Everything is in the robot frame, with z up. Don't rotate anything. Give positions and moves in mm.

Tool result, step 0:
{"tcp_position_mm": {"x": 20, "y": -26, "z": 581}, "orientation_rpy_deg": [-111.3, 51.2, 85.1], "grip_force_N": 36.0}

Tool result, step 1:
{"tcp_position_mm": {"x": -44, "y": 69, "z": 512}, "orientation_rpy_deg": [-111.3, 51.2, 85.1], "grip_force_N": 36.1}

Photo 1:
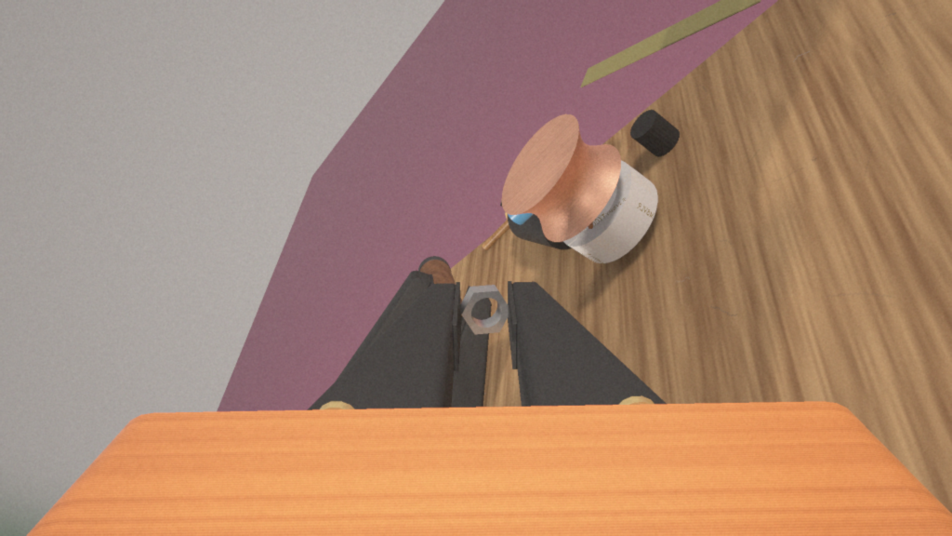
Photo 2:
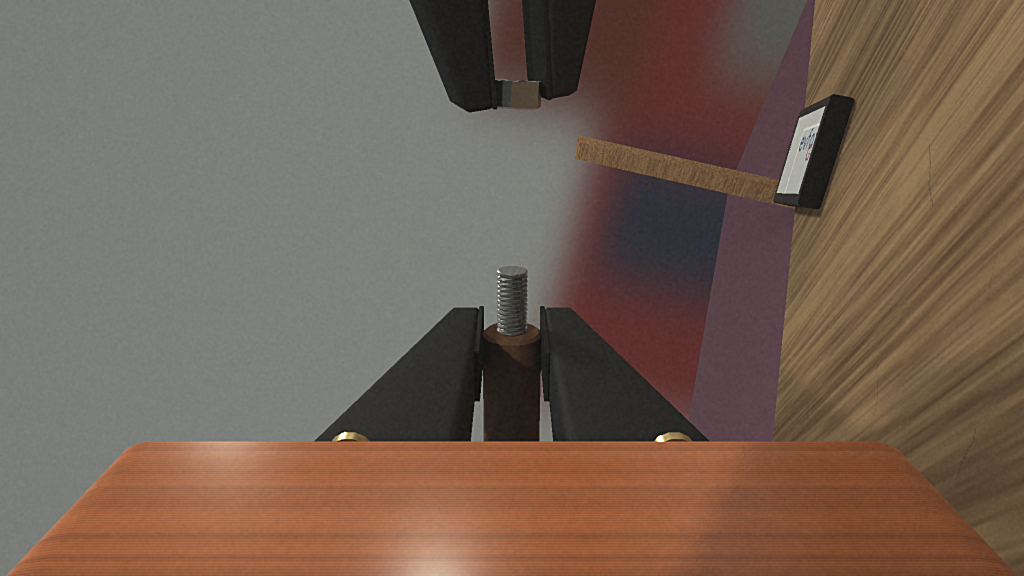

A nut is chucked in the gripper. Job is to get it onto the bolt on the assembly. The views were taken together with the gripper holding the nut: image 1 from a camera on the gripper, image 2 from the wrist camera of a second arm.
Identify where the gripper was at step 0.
{"x": 20, "y": -26, "z": 581}
